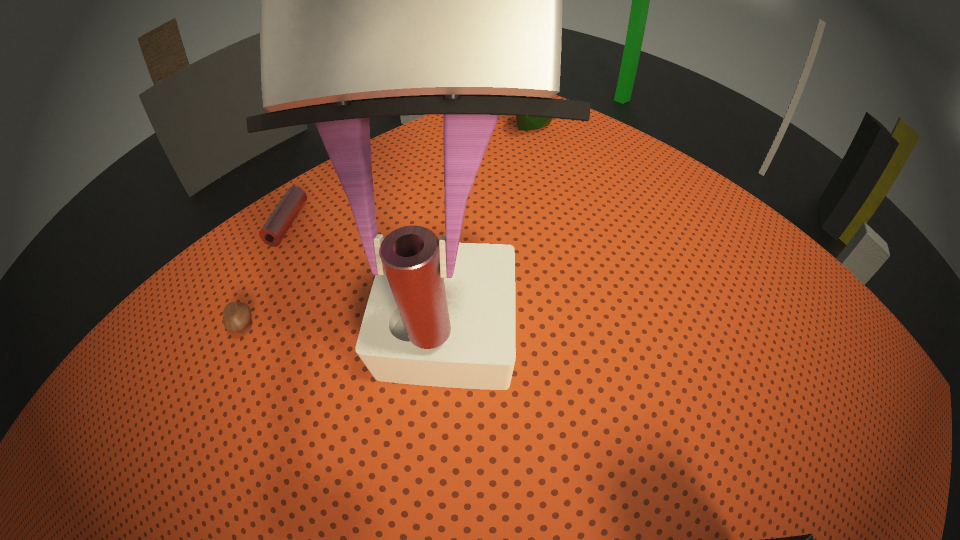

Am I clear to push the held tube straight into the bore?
Not yet. Move the held tube 8 mm left and 12 mm farther from the camera. Then slide it straight in.
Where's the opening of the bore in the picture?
(409, 322)
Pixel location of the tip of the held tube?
(428, 329)
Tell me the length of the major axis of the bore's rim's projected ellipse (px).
43 px
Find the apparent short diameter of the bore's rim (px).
36 px
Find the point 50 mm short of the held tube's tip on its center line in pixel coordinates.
(412, 263)
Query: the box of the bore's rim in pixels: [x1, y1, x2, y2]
[388, 304, 431, 341]
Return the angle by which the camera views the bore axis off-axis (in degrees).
32.6°
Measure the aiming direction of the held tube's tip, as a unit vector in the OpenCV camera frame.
[0.00, 0.64, 0.77]
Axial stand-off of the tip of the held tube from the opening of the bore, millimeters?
8 mm
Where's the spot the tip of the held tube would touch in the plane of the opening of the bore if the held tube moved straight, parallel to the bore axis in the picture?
(430, 337)
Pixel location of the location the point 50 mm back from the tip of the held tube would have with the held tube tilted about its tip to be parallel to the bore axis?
(412, 263)
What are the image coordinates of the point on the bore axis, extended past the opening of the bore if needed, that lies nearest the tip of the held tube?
(407, 313)
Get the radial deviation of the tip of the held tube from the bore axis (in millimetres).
15 mm
